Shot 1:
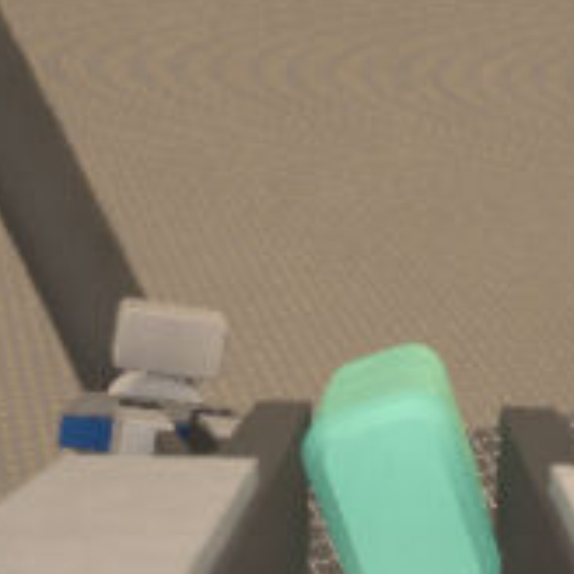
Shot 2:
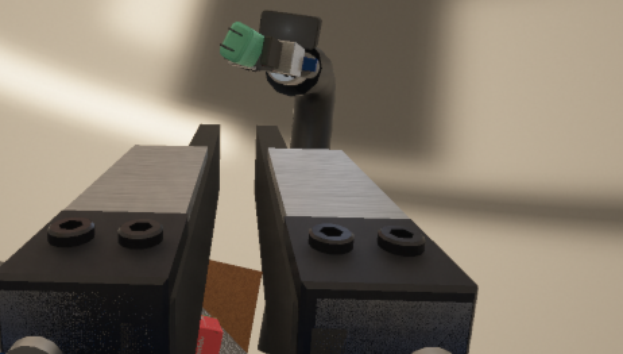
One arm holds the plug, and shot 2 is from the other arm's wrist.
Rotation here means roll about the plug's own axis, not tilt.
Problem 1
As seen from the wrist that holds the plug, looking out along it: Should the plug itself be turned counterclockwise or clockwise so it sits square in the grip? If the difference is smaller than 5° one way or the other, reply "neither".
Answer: clockwise
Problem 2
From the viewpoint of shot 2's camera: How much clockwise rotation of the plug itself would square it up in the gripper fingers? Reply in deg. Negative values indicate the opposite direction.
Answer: -20
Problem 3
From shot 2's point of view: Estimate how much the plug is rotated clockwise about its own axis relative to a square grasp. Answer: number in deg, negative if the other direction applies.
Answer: +20
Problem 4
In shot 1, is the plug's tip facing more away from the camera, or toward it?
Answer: away
